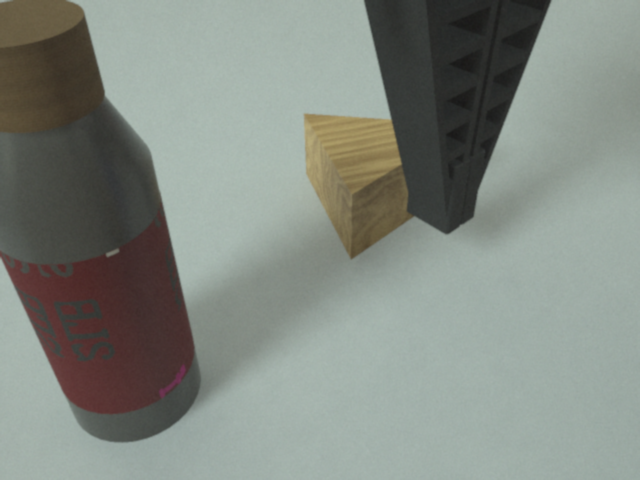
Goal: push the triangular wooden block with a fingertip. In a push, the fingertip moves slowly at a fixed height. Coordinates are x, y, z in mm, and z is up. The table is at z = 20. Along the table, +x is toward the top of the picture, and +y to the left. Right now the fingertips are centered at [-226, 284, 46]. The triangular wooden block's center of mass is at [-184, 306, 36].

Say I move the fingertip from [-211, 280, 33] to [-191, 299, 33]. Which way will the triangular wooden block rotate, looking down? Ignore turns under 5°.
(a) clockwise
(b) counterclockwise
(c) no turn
c
